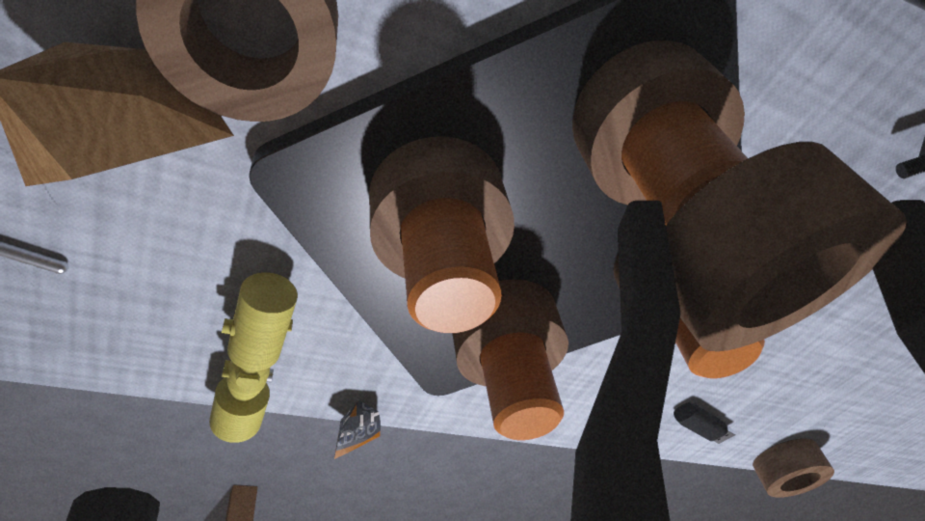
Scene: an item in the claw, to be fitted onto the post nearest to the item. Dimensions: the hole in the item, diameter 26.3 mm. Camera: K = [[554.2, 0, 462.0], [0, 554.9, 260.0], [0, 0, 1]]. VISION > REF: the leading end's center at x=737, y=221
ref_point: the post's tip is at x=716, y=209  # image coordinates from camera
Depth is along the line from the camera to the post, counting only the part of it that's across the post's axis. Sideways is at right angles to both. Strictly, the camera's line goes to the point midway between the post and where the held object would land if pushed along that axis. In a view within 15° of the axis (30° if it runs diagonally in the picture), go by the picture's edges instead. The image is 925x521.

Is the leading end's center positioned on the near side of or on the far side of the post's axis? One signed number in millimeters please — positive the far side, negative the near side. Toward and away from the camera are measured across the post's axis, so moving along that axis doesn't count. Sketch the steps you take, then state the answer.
Leading end at x=737, y=221, post at x=716, y=209
Gap along the axis ≈ 11.1 mm
Pushed straight on, it lands at x=714, y=191
Its miss has a component of 16.4 px to the near side
Scale that way ≈ 2.83 px/mm
Offset = 16.4 / 2.83 = 5.8 mm
Answer: -5.8

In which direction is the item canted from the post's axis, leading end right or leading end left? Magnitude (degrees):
left, 3 degrees

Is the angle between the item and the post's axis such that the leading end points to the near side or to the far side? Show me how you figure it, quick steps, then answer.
Leading end at x=737, y=221
10 mm back along its center line: x=767, y=254
If it were straight, that would be at x=760, y=251
The difference has a component of 7.2 px to the far side
At about 2.88 px/mm, that's 7.2 / 2.88 = 2.5 mm
Its back end leans asin(2.5 / 10) = 14° that way, so its leading end points to the near side
Answer: near side
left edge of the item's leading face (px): x=655, y=280
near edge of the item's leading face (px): x=709, y=181
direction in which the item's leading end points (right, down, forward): [-0.34, -0.74, 0.58]
